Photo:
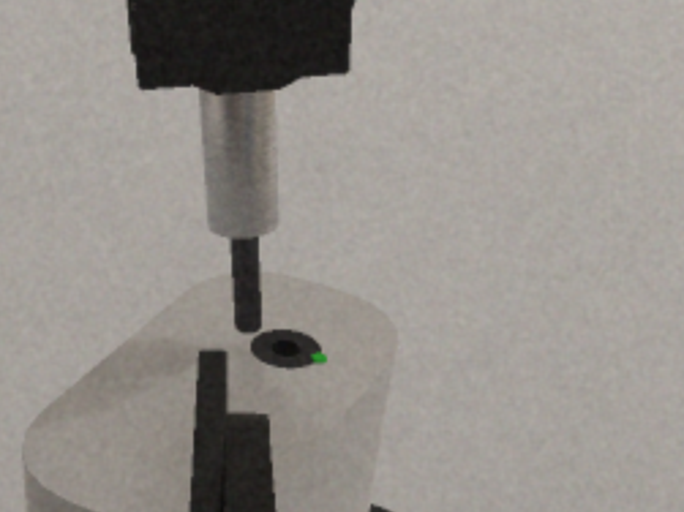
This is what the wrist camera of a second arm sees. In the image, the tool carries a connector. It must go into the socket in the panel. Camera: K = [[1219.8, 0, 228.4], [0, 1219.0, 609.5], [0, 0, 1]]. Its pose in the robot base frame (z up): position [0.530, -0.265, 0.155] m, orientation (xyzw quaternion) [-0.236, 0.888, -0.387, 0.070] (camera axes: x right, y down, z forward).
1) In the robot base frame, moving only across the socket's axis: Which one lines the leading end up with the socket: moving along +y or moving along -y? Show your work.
Move right ≈ 5.0 mm, along [-0.91, -0.41, 0.00]
Move farther from the camera ≈ 0.9 mm, along [0.41, -0.91, 0.00]
y: 5.0 × -0.41 + 0.9 × -0.91 = -2.9 mm
So: -y

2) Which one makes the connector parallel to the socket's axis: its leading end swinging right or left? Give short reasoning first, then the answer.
Leading end at (248, 329)
20 mm back along its center line: (241, 174)
If it were straight, that would be at (260, 180)
The difference has a component of 20.4 px left
At about 8.48 px/mm, that's 20.4 / 8.48 = 2.4 mm
Its rear end leans asin(2.4 / 20) = 7° that way, so its leading end points right
So: Left

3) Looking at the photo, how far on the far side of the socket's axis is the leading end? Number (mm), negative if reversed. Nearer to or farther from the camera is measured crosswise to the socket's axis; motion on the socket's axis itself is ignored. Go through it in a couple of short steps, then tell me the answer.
Leading end at (248, 329), socket at (286, 348)
Gap along the axis ≈ 2.8 mm
Pushed straight in, it lands at (247, 348)
Its miss has a component of 3.7 px closer to the camera
Scale that way ≈ 4.09 px/mm
Offset = 3.7 / 4.09 = 0.9 mm
So: -0.9

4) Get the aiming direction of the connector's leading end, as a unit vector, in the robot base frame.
[-0.14, 0.01, -0.99]

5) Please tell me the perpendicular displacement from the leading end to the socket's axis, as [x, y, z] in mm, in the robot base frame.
[-4.2, -2.9, 0.0]

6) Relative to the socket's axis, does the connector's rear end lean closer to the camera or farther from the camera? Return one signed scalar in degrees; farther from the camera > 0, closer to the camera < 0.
+4

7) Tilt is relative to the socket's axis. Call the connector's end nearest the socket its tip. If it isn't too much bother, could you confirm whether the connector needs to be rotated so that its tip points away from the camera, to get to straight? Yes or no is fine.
Yes
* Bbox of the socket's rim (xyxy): [271, 340, 301, 357]
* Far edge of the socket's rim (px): (286, 340)
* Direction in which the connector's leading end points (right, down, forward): [0.06, 0.77, 0.63]
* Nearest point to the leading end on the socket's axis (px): (288, 329)
